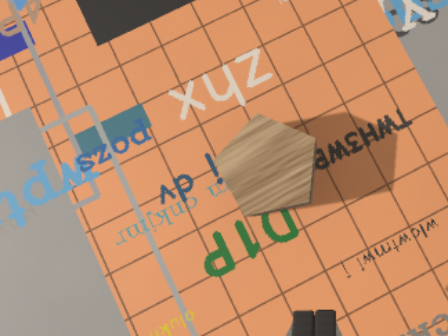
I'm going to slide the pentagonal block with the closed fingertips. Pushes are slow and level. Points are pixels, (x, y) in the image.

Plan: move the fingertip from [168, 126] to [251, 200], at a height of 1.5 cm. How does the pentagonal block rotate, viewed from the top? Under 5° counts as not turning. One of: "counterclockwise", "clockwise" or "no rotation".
counterclockwise
